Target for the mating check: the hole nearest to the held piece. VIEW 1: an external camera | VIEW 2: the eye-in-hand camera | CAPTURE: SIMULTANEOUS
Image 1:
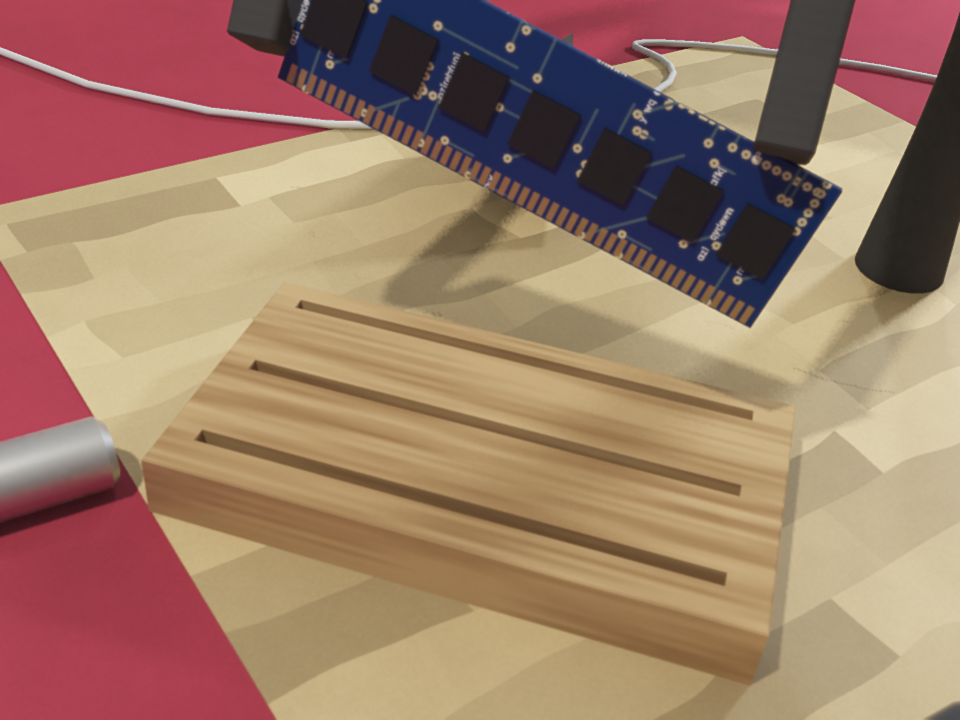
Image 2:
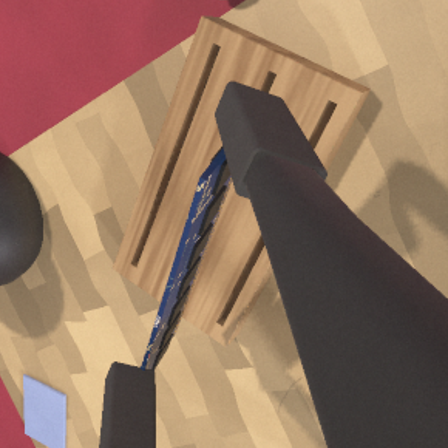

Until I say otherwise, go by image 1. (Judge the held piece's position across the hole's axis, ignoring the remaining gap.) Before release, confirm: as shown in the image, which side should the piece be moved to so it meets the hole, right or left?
Right
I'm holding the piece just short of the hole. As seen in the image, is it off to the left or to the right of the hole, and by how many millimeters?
To the left, 4 mm
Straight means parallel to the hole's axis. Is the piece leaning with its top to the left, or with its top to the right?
Top to the right
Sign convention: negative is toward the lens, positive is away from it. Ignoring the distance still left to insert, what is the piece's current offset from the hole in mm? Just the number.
-7
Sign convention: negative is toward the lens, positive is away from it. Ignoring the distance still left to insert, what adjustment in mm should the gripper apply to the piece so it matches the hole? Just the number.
7
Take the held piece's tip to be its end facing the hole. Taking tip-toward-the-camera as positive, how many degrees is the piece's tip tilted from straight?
5 degrees
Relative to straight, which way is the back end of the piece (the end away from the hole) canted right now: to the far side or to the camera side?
Far side
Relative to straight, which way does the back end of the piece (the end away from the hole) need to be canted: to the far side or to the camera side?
Camera side
